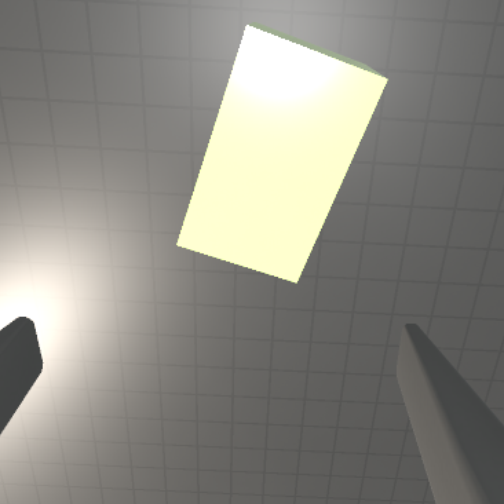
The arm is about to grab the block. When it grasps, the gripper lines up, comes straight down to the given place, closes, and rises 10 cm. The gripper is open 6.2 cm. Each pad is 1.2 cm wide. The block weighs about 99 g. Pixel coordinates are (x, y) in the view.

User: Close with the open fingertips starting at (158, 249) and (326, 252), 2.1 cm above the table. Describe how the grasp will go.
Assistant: It slips out as the fingers close.
